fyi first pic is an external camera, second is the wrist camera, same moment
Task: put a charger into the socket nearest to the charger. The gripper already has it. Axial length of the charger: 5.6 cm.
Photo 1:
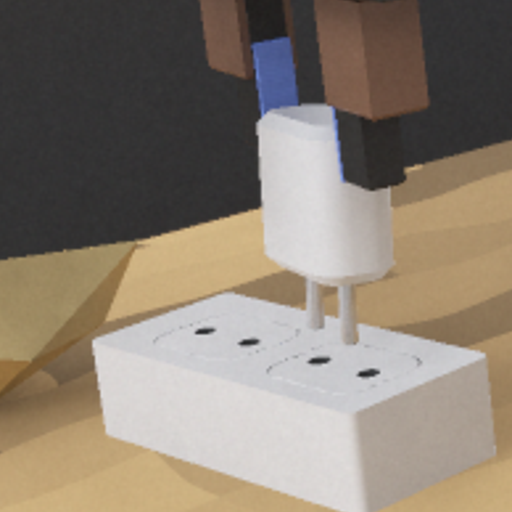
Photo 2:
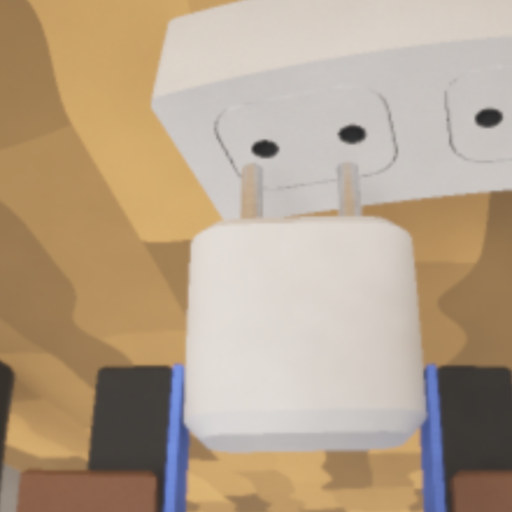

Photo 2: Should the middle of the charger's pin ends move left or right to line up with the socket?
Right
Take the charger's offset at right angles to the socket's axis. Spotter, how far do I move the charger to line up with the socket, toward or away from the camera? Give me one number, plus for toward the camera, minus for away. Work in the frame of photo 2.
-2.6 mm
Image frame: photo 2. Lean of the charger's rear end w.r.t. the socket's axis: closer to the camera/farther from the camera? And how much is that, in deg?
Farther, 5°
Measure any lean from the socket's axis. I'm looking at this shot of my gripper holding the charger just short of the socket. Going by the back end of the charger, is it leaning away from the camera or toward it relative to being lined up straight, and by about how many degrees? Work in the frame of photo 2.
Away from the camera, 5°
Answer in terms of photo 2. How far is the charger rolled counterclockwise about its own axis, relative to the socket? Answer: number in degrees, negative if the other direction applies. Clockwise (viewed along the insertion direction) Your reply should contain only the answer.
-14
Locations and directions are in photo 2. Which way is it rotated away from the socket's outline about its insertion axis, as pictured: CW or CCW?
CW
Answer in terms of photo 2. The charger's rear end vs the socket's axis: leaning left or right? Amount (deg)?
Right, 1°
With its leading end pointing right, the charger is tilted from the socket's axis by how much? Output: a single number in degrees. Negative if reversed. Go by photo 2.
-1
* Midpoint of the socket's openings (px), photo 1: (343, 366)
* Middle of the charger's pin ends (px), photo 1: (333, 335)
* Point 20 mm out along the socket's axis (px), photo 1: (334, 291)
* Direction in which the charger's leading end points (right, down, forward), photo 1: [0.02, 0.98, 0.20]
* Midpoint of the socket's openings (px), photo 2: (308, 141)
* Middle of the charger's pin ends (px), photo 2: (299, 166)
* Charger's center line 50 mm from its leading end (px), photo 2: (305, 408)
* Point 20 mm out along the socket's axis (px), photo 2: (308, 216)
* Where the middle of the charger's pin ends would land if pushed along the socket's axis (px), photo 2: (300, 133)
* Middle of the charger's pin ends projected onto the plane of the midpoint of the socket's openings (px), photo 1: (337, 371)
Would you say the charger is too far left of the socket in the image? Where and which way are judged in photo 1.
Yes
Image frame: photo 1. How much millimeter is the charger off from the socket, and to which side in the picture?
1.7 mm to the left
